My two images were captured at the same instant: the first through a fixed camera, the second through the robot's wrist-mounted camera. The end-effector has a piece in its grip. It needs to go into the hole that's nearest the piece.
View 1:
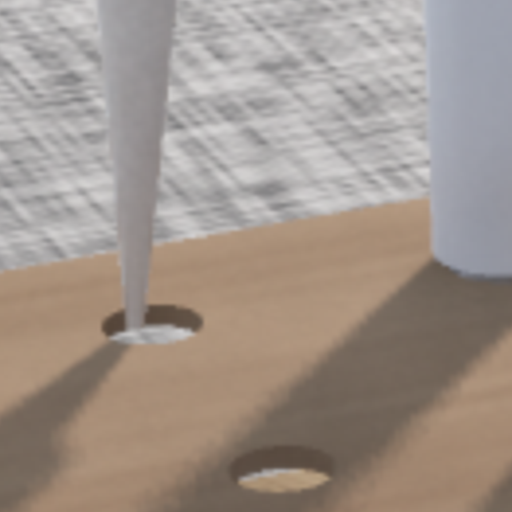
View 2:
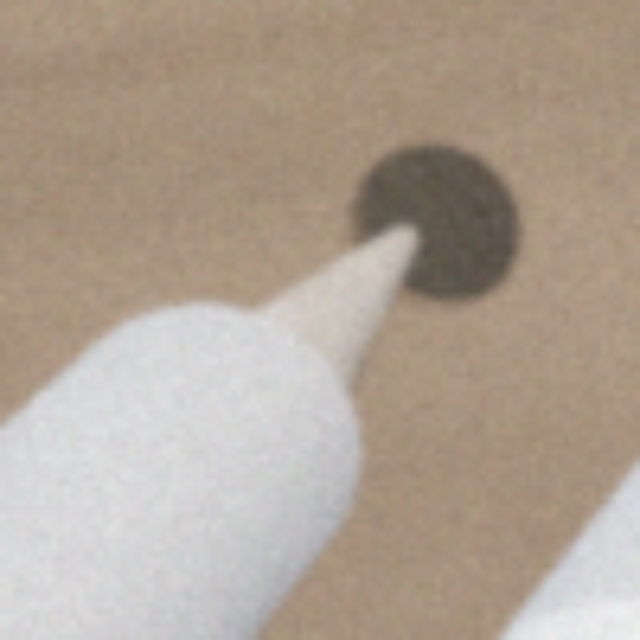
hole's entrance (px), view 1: x=152, y=324
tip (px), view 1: x=134, y=326
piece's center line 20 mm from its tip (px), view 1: x=136, y=55
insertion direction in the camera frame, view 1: [0.03, 0.89, 0.45]
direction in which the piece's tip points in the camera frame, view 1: [-0.03, 0.90, 0.44]
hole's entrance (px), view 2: x=435, y=227
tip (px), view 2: x=403, y=241
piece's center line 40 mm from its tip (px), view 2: x=118, y=544
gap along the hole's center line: 0 mm
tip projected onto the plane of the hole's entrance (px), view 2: x=404, y=240
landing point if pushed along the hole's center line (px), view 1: x=135, y=329
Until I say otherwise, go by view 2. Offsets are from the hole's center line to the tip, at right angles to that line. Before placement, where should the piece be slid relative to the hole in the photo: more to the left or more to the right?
It should be slid more to the right.
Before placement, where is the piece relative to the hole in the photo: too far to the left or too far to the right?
It's too far to the left.
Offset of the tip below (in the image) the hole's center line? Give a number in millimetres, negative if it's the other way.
1
